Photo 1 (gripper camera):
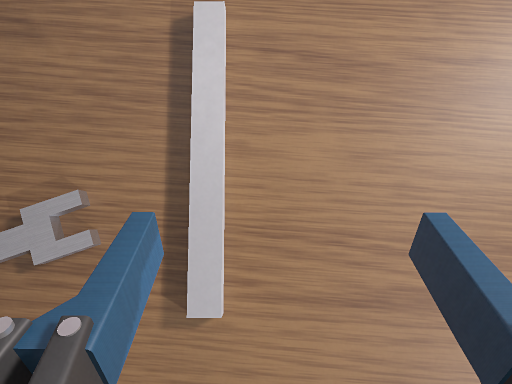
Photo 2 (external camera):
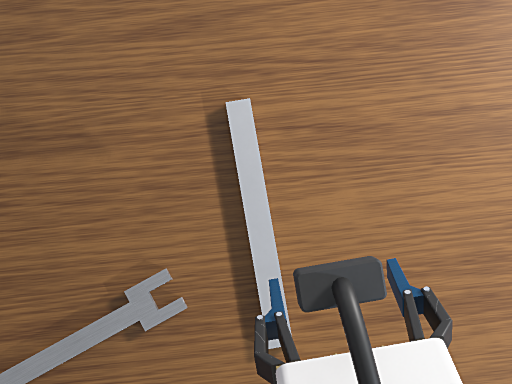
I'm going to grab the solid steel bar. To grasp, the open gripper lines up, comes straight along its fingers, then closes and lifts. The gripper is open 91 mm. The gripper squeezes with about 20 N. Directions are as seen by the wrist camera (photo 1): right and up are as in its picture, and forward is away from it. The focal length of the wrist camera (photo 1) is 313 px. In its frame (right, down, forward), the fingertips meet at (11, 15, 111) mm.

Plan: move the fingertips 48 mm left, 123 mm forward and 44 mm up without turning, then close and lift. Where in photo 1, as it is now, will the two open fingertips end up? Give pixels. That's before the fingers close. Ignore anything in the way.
(146, 153) and (267, 153)

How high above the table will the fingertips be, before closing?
24 mm

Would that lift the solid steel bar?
No

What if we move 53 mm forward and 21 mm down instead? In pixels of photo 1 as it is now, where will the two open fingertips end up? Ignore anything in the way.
(190, 260) and (364, 260)

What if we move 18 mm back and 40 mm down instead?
(141, 376) and (445, 378)

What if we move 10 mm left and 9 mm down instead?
(131, 260) and (386, 261)

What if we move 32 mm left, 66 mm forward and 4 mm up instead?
(139, 211) and (299, 211)

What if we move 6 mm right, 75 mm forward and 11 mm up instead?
(208, 198) and (361, 199)

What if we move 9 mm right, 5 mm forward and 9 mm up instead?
(187, 207) and (432, 207)

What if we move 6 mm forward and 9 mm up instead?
(164, 208) and (406, 208)

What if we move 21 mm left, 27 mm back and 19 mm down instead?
(51, 317) and (387, 318)
